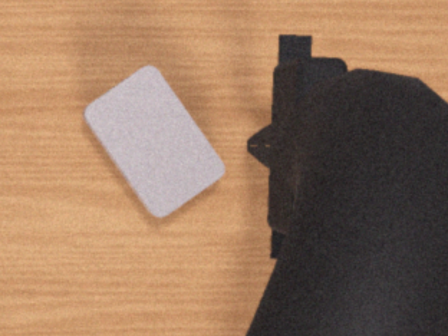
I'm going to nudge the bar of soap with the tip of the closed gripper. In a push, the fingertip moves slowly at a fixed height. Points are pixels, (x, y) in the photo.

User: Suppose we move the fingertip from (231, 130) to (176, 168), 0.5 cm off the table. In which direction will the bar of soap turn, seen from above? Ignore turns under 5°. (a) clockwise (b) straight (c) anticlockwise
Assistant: a
